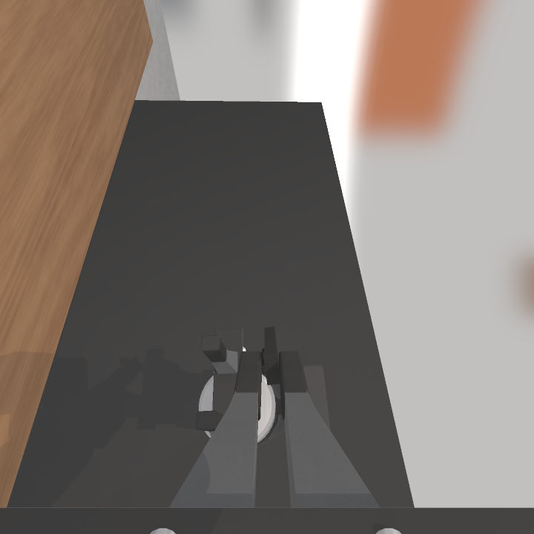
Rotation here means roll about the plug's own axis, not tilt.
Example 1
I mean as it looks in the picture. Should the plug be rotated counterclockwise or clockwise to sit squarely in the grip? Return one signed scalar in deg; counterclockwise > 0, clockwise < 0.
-7
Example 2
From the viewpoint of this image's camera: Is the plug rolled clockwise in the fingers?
No
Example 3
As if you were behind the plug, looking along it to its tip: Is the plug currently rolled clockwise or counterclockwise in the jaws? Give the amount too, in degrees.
Counterclockwise, 7°
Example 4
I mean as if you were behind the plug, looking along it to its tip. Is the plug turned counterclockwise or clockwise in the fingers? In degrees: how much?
Counterclockwise, 7°
